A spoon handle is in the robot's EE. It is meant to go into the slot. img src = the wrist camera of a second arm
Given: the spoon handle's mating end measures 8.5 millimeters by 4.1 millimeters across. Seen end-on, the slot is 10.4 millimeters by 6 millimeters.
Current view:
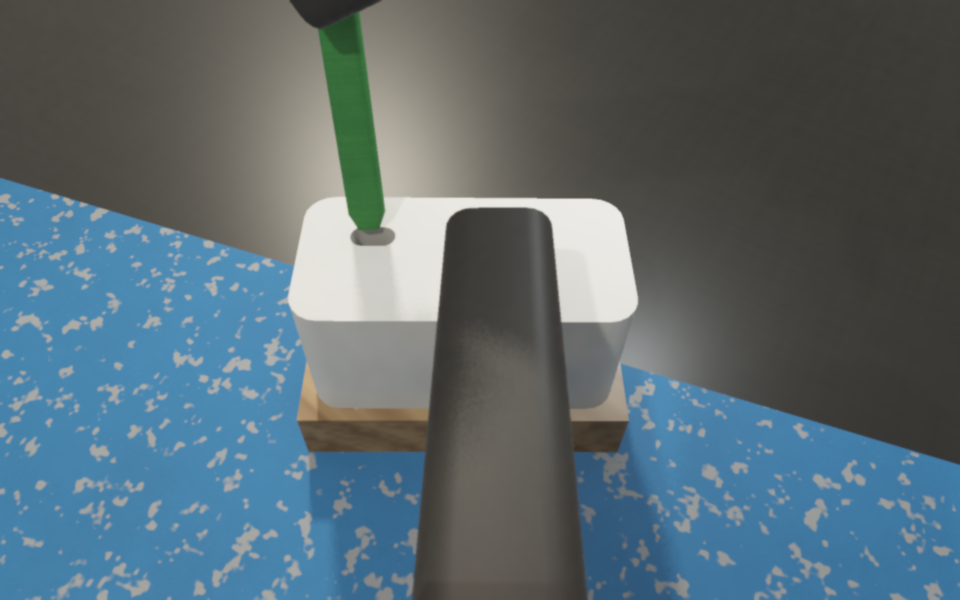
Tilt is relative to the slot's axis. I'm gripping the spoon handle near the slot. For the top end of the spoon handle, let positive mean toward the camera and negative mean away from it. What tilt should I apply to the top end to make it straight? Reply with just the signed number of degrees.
18

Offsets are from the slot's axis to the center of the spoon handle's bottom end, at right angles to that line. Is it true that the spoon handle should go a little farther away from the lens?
No

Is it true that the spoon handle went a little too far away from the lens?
Yes

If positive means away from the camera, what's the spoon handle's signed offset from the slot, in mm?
+2 mm

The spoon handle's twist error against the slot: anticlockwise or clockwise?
The twist error is anticlockwise.
